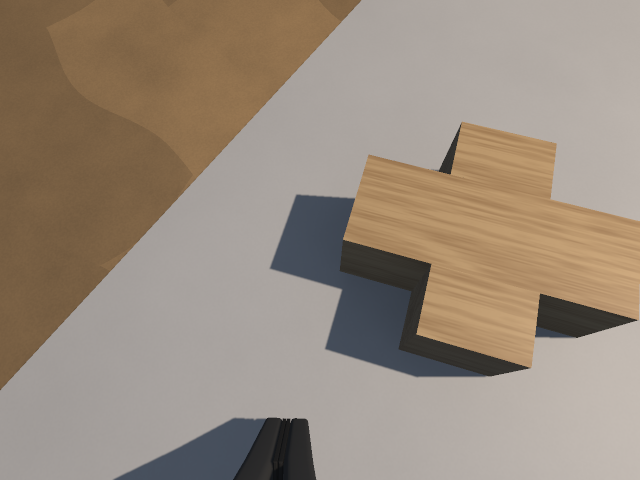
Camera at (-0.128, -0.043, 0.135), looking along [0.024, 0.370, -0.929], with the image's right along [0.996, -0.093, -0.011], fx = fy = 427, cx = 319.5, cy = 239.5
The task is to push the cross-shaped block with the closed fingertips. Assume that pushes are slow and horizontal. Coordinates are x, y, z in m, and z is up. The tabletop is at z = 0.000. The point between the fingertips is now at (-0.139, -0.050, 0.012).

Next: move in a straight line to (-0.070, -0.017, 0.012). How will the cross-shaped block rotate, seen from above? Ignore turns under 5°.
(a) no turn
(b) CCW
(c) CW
b

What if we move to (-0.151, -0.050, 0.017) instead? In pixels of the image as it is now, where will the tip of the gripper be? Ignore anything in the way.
(237, 445)
